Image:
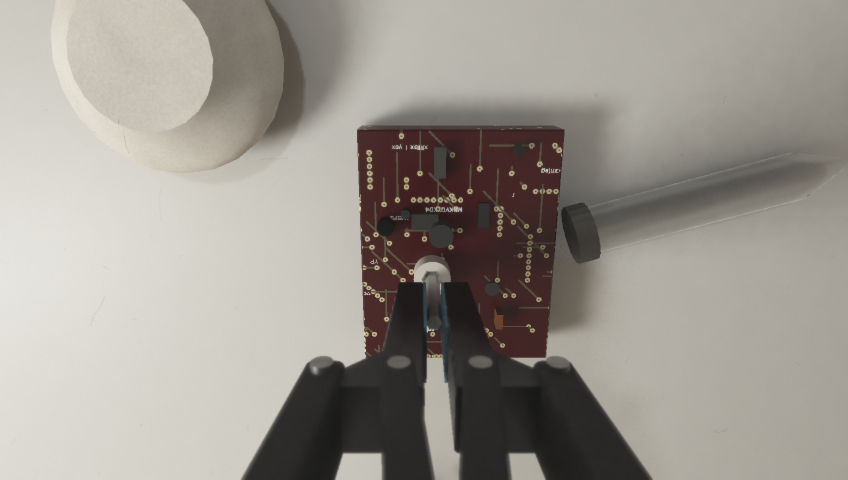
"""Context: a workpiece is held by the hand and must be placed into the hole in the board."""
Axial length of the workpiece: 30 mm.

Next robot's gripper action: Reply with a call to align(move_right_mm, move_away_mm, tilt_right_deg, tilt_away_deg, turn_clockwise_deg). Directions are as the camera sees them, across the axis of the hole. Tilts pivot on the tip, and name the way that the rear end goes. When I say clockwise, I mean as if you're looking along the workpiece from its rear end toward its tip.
align(0.2, -0.2, 0, 0, 0)
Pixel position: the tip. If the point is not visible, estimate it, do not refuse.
(431, 281)
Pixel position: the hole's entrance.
(432, 279)
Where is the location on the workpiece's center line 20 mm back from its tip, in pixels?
(433, 307)
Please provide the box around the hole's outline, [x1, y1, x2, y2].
[423, 272, 440, 286]
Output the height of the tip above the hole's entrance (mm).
1
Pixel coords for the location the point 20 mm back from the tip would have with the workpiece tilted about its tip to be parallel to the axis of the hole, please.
(433, 306)
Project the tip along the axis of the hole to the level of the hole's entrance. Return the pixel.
(431, 279)
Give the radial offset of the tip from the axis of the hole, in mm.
0
